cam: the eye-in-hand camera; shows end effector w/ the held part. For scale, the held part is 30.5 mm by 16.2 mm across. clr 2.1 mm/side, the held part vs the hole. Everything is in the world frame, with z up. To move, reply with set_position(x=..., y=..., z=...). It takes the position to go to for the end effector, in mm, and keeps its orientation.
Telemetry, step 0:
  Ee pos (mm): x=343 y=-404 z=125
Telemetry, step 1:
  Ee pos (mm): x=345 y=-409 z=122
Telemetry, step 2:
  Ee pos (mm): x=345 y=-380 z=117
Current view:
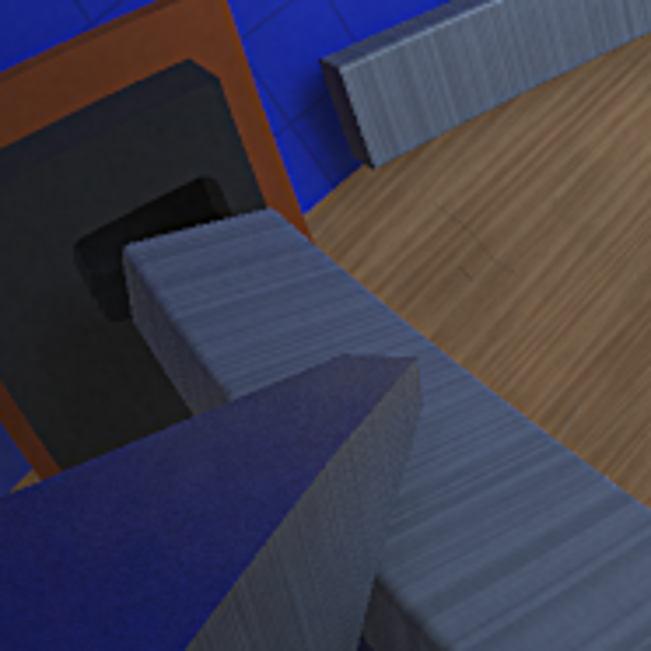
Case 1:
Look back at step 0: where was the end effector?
x=343 y=-404 z=125
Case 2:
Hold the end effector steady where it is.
set_position(x=345, y=-380, z=117)
